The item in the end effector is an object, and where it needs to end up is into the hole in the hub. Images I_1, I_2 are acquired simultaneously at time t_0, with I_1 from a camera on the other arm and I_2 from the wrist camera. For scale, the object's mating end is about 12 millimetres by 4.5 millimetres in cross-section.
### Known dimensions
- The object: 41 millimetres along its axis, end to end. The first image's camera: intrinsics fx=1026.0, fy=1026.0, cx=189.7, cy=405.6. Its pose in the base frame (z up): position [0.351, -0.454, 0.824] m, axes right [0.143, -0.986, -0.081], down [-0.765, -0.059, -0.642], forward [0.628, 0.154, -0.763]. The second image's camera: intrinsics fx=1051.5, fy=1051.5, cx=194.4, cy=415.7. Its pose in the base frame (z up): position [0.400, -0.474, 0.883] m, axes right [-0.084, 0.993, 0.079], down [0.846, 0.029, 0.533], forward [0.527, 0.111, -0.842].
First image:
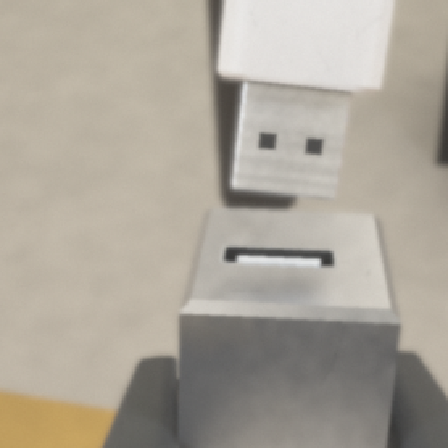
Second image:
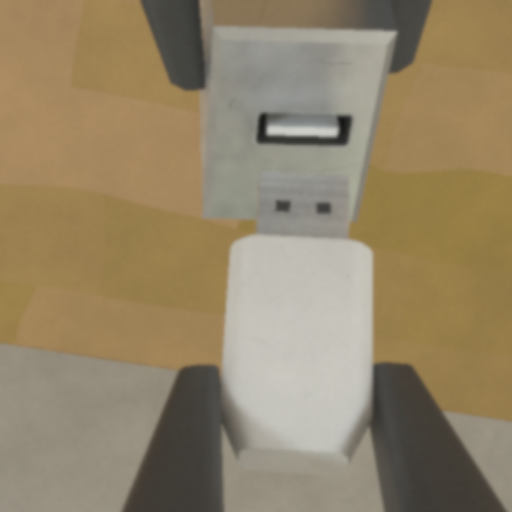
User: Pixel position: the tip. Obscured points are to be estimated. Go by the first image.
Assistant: [283, 192]
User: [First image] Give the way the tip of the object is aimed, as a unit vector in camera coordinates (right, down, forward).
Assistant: [-0.10, 0.94, 0.31]
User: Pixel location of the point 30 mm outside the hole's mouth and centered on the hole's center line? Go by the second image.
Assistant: [322, 289]
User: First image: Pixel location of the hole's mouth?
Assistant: [278, 256]
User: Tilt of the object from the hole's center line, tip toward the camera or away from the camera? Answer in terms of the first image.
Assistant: toward
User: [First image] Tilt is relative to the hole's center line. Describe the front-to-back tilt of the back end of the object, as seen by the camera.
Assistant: Leaning away from the camera
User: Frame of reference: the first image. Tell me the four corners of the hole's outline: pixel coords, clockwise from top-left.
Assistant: [225, 246], [333, 250], [334, 267], [222, 262]
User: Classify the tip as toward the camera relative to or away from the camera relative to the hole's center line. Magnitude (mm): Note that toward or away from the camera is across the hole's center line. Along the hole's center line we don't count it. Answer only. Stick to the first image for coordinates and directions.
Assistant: away, 3.8 mm
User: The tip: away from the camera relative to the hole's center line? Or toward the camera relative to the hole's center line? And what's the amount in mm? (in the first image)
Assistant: away, 3.8 mm
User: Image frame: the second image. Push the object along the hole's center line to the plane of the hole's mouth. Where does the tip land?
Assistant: [299, 152]
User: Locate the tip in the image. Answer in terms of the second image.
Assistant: [303, 182]
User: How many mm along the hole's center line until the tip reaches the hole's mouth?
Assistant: 6.4 mm
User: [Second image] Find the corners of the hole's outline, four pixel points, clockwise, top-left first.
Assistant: [258, 112], [353, 114], [347, 146], [255, 144]
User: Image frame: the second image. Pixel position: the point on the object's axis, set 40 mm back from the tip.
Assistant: [293, 454]
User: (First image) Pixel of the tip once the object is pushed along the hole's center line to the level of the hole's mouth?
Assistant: [280, 244]
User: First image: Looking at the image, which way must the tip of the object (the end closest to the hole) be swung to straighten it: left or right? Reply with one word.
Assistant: right
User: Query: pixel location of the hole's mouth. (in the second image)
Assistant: [303, 129]
